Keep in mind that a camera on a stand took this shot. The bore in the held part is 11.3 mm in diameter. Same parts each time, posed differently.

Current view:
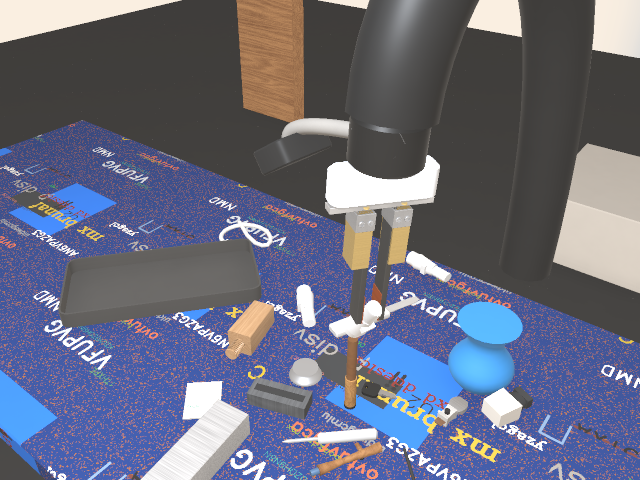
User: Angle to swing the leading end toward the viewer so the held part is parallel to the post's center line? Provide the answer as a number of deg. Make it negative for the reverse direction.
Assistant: 31
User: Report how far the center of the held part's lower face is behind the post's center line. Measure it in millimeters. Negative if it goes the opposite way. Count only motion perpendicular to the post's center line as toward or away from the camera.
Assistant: -0.3
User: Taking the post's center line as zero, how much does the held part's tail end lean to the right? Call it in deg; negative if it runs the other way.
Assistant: 16
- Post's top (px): [352, 338]

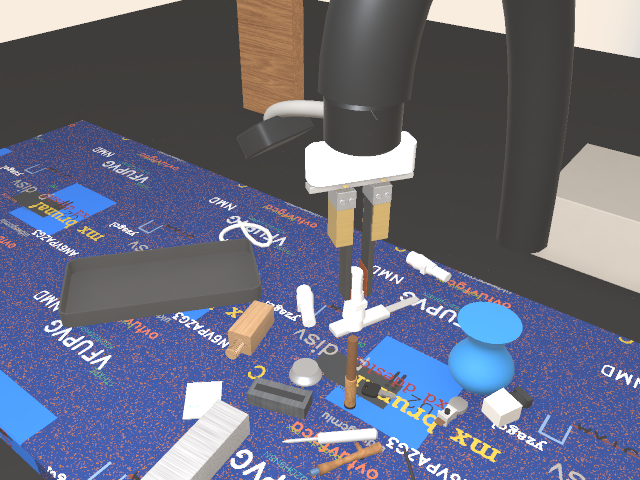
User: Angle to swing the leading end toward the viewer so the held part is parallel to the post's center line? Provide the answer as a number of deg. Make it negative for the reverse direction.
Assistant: 0
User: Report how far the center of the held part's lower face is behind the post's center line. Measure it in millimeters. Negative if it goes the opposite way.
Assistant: 0.0
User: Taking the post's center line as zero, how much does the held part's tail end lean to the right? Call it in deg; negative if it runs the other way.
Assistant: 0
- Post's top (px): [352, 338]

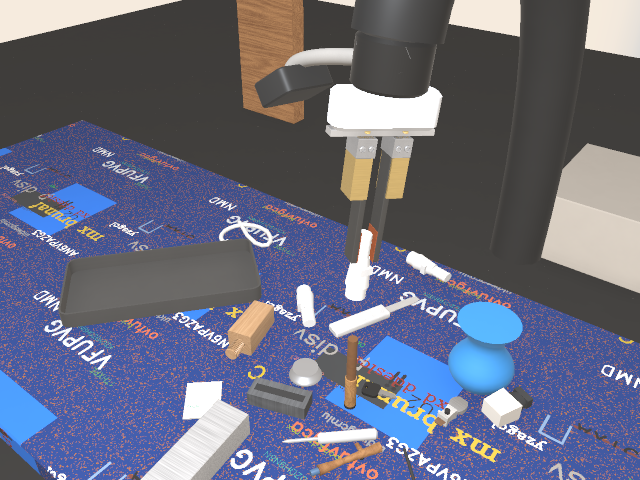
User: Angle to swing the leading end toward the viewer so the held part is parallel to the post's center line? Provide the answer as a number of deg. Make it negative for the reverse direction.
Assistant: -6
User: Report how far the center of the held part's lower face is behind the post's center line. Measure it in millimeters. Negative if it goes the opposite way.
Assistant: -5.0
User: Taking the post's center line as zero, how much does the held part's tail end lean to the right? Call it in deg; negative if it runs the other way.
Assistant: 5
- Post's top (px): [352, 338]

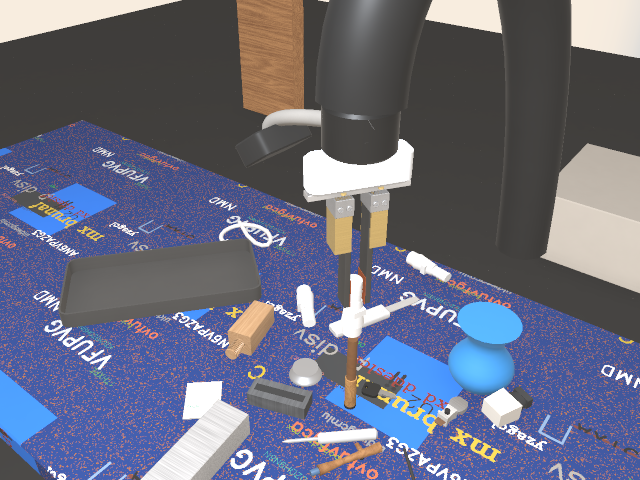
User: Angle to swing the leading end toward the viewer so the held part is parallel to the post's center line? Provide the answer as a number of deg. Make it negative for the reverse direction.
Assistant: 2
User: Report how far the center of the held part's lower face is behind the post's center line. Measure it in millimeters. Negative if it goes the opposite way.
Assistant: -0.1
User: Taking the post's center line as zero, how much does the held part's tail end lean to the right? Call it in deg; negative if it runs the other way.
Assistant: 1
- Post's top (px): [352, 338]

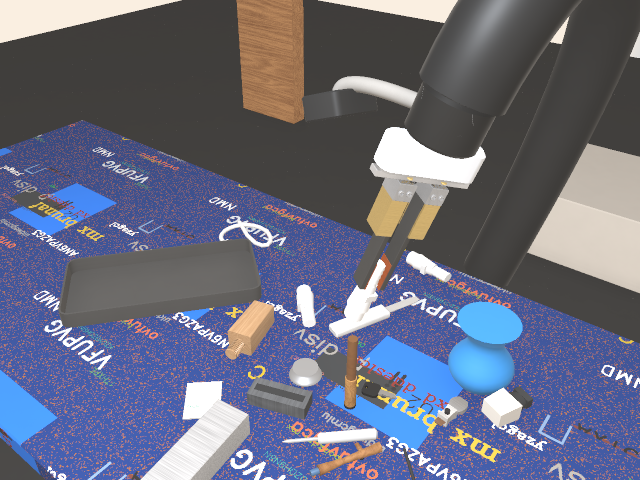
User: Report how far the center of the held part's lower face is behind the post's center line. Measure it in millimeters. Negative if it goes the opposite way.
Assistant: 1.6
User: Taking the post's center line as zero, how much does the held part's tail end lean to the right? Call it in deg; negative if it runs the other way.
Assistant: 19
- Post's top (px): [352, 338]

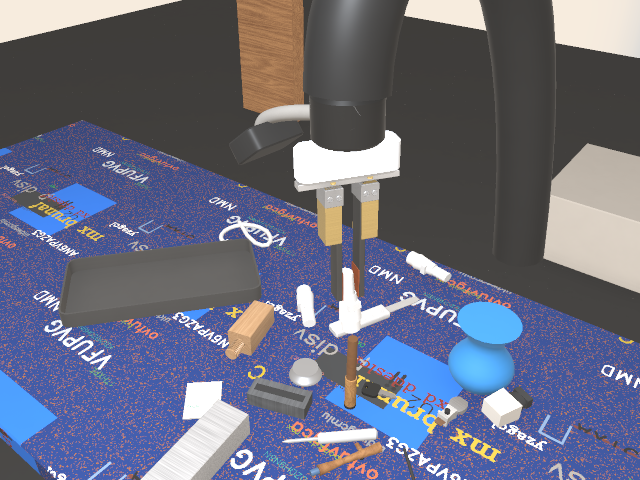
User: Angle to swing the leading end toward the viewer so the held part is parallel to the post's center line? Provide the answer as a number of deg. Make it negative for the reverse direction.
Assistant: -2
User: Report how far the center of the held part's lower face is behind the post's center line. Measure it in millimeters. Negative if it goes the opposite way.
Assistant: 4.0
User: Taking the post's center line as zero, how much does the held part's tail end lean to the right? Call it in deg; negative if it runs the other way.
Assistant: -6
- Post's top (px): [352, 338]

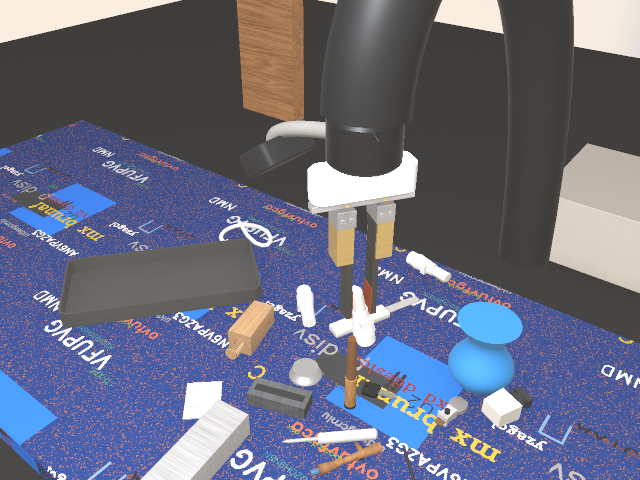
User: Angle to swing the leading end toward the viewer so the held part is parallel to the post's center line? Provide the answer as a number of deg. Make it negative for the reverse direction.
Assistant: 5
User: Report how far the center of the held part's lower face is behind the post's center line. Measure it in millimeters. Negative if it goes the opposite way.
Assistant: -2.8
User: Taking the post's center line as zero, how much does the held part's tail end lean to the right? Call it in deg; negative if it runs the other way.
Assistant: -11
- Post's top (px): [352, 338]

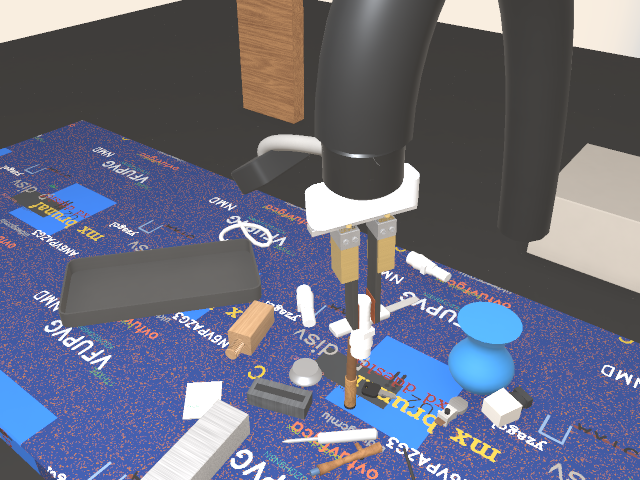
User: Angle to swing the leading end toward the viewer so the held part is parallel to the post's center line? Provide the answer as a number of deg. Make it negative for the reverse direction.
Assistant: 0
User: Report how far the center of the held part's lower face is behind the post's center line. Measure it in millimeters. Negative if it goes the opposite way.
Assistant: -20.3
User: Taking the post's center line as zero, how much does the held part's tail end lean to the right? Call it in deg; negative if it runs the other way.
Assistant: 0
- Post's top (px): [352, 338]
